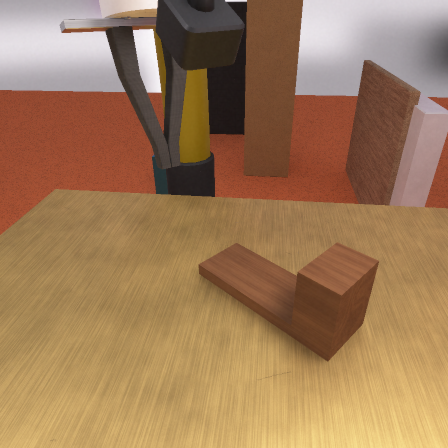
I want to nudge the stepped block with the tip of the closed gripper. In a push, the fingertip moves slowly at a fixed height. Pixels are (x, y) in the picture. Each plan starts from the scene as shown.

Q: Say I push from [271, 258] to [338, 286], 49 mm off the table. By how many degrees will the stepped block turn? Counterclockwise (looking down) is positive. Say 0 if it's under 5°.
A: 0

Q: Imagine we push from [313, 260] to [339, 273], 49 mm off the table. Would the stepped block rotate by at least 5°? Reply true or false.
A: true

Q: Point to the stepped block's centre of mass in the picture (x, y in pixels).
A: [302, 292]

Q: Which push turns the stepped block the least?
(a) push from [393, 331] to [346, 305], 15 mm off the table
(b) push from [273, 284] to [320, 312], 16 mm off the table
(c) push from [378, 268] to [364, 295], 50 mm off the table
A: (b)

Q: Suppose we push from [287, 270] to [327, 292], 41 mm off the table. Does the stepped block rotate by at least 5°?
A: No

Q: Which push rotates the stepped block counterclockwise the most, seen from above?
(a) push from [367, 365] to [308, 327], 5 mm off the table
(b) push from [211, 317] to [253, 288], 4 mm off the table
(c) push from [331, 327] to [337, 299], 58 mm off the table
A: (c)
